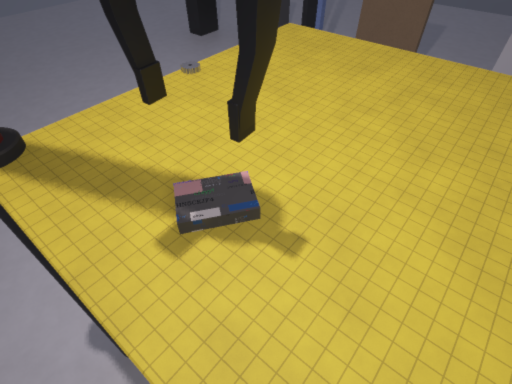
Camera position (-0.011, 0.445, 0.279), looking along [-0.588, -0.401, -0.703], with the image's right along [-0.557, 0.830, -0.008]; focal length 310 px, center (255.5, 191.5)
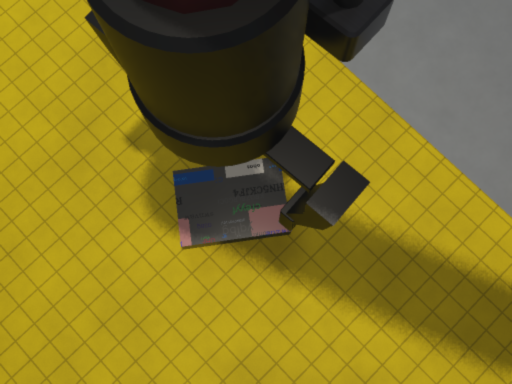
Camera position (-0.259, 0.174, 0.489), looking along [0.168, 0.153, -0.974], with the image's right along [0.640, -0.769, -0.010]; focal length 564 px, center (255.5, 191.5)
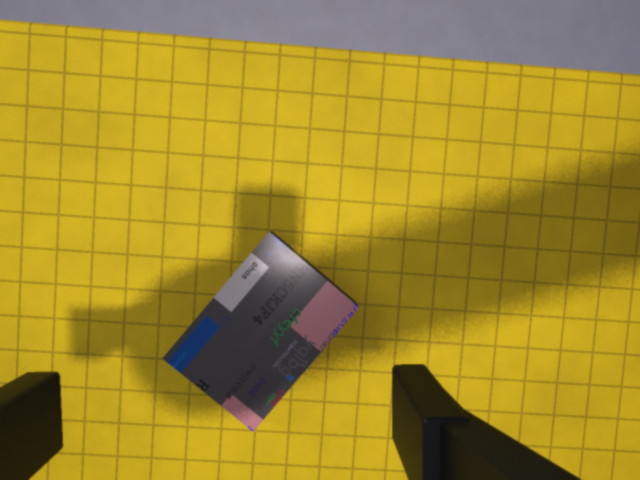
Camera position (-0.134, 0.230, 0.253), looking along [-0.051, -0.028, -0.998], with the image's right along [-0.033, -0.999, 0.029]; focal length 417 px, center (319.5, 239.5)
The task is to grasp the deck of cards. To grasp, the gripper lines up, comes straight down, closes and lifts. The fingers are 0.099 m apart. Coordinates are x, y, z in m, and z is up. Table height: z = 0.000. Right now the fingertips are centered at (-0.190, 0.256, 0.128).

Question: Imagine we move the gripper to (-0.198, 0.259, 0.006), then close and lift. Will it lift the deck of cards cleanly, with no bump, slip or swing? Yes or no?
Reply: No
